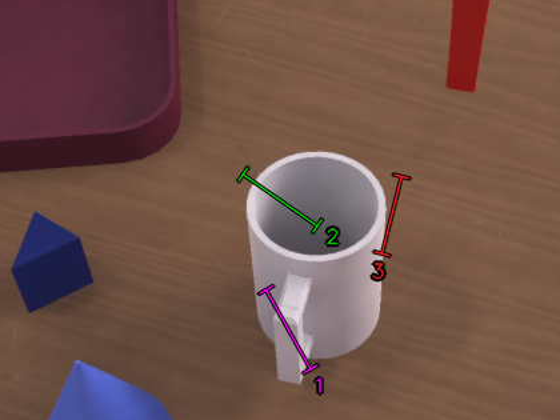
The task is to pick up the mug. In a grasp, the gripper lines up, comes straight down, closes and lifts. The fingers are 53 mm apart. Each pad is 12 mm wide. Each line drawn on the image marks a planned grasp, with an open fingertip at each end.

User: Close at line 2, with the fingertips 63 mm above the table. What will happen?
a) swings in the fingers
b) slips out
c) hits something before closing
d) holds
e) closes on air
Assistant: d
